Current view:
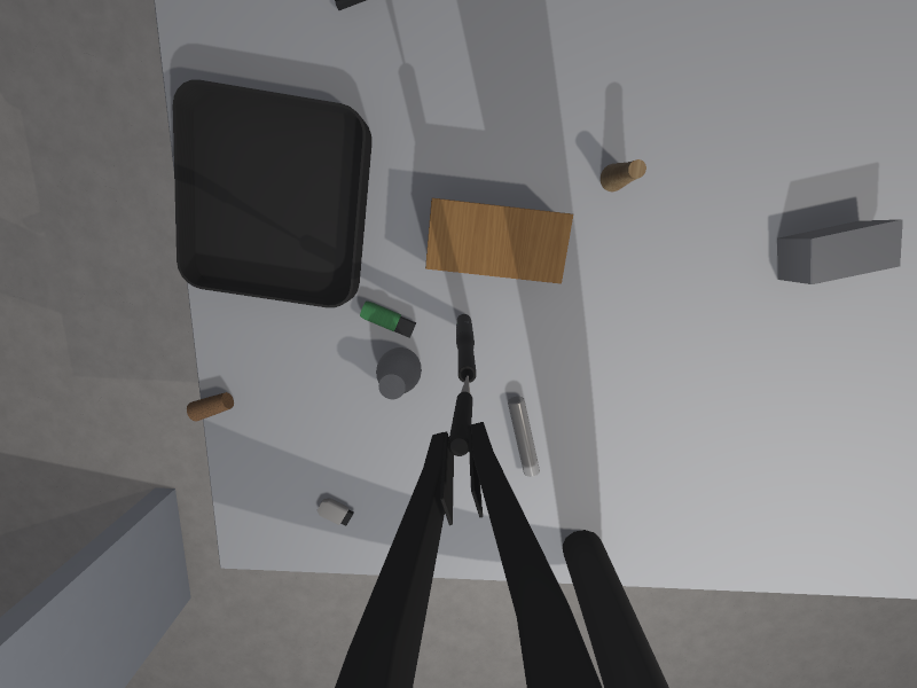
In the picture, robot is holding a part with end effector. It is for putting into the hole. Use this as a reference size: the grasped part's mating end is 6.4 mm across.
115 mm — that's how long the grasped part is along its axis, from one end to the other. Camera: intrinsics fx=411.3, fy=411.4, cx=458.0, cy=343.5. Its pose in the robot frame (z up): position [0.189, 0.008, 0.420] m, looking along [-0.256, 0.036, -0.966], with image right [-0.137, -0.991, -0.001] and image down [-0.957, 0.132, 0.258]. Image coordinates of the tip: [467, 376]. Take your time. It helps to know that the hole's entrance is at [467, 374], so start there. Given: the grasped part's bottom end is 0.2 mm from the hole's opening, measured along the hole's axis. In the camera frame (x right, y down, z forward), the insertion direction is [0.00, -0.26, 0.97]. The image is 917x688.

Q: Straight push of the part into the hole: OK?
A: Not yet. Swing the part's back end 2 deg right and 7 deg away from the camera, pivoting on its tip. Move the part 1.2 mm toward the camera. Then guide it straight in.
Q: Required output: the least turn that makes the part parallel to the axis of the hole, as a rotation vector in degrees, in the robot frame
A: [2, -7, 0]
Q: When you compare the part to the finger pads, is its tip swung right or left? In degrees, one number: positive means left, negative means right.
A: -1
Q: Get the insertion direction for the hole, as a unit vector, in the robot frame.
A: [0.00, 0.00, -1.00]
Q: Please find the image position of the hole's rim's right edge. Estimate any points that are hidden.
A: [473, 374]
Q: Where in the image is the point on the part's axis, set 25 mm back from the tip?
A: [466, 386]
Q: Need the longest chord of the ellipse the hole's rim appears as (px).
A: 13 px
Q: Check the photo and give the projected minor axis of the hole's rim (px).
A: 12 px
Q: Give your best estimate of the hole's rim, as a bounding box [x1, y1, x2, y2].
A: [460, 368, 473, 380]
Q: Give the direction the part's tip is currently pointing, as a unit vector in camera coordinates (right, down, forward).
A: [0.05, -0.15, 0.99]
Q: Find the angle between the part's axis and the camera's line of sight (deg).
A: 13 deg
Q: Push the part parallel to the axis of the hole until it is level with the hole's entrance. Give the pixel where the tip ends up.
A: [467, 376]
